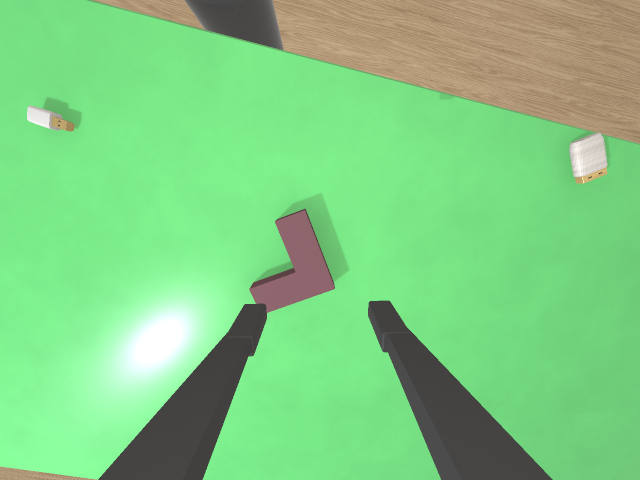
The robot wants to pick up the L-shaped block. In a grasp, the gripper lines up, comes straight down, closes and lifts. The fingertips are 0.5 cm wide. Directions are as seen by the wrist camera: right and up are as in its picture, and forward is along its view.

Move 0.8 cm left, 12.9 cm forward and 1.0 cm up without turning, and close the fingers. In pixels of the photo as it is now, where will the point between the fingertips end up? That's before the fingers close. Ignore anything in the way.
(310, 262)

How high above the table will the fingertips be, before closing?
0.8 cm

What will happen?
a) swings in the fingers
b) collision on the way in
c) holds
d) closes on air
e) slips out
c

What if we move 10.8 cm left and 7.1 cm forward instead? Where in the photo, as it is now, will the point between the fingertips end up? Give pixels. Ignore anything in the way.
(174, 282)

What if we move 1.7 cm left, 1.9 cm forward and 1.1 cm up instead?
(285, 279)

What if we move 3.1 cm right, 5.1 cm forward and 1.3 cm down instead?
(364, 307)

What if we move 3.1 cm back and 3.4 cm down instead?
(316, 441)
